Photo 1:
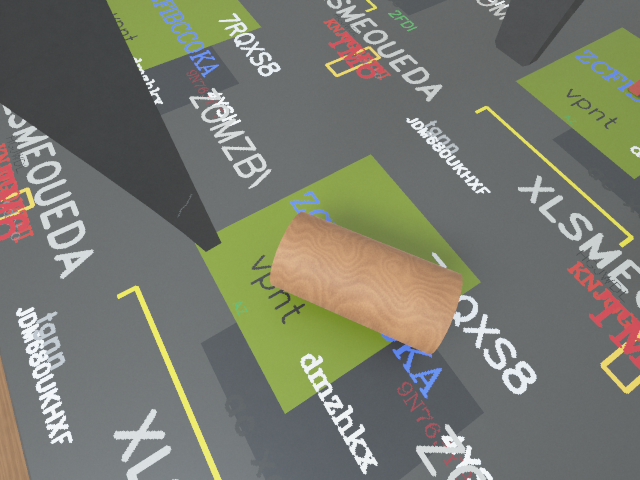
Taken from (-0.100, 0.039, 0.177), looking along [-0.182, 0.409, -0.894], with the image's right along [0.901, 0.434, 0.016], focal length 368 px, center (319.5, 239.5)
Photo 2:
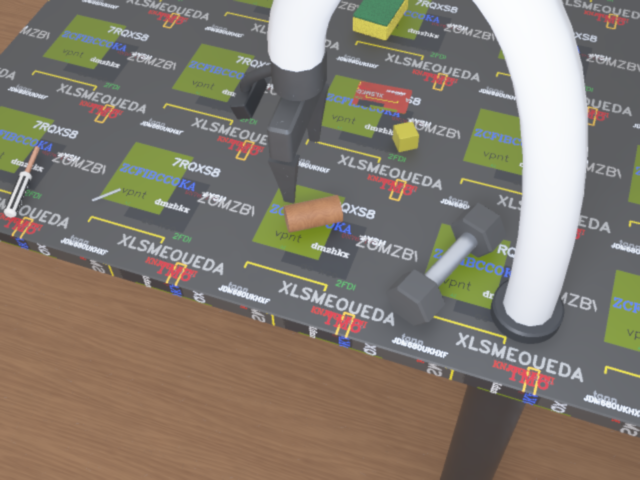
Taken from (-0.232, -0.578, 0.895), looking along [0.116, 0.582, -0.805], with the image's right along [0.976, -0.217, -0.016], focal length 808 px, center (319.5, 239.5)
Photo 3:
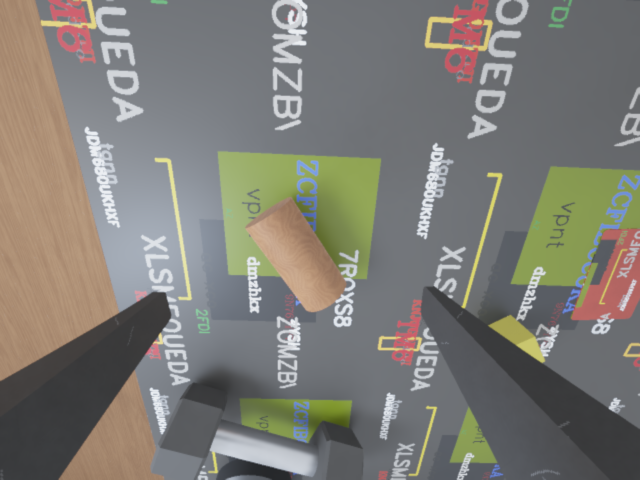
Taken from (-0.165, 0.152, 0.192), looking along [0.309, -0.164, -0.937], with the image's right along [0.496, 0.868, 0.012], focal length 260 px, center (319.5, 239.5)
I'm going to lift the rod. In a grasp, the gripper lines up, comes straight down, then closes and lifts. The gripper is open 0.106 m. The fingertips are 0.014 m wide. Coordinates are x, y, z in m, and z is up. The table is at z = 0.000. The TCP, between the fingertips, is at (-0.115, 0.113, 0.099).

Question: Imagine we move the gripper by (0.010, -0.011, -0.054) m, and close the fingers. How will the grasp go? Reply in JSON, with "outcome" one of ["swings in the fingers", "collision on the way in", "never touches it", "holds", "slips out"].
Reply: {"outcome": "never touches it"}

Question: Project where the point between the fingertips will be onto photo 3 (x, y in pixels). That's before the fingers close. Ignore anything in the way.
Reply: (295, 271)

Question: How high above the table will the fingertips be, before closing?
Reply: 0.046 m

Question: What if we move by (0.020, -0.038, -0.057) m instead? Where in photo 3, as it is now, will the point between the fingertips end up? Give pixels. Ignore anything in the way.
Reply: (270, 299)

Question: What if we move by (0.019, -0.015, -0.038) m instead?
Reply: (296, 298)

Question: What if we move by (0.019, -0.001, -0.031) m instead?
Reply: (316, 295)

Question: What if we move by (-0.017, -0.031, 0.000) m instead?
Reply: (211, 303)
